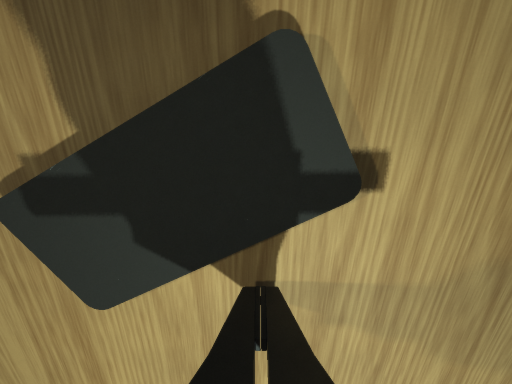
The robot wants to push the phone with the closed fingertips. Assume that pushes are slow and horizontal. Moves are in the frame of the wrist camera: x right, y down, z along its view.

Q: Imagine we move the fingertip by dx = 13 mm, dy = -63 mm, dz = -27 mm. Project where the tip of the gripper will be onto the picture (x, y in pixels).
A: (293, 156)

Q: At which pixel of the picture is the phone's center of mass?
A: (176, 196)

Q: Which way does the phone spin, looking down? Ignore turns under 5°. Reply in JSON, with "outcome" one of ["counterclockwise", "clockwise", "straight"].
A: {"outcome": "counterclockwise"}

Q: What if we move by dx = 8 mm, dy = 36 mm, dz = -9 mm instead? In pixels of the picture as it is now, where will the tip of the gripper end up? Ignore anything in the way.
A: (277, 379)

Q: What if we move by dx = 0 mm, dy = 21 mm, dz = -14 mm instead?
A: (260, 351)
